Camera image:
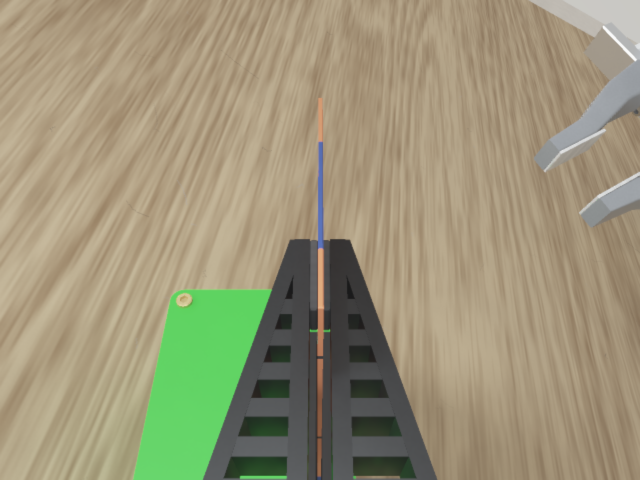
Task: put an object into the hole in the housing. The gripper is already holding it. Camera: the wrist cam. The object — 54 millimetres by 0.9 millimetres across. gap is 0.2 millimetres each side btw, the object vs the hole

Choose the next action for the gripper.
It's lined up and straight, so slide it straight in.

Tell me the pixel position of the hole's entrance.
[319, 417]

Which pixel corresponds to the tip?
[319, 397]

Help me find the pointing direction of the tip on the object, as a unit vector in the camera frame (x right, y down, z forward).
[0.00, 0.66, 0.75]

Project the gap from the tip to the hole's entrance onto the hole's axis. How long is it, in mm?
13 mm

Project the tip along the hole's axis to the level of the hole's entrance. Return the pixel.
[319, 417]
